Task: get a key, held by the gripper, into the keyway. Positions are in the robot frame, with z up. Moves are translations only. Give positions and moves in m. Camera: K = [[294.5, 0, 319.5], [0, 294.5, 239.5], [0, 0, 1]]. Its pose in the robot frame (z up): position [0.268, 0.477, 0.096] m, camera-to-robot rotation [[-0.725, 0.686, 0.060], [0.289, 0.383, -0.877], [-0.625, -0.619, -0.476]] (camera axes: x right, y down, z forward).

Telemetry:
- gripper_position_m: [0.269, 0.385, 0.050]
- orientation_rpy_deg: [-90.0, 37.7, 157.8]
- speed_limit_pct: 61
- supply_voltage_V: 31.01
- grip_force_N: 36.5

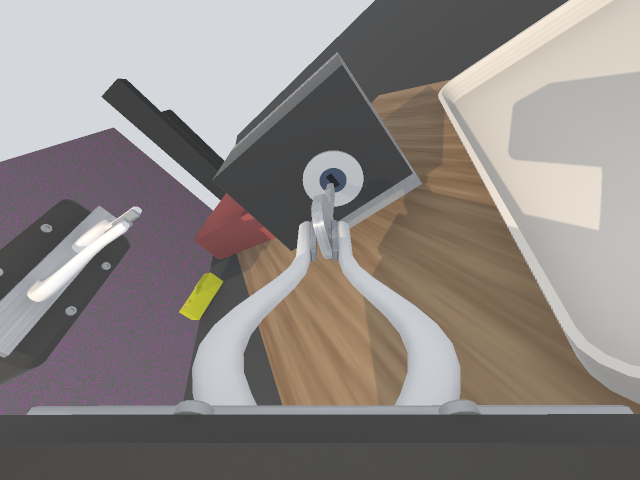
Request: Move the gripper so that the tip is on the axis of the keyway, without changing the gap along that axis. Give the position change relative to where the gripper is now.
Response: [-0.001, 0.001, 0.000]
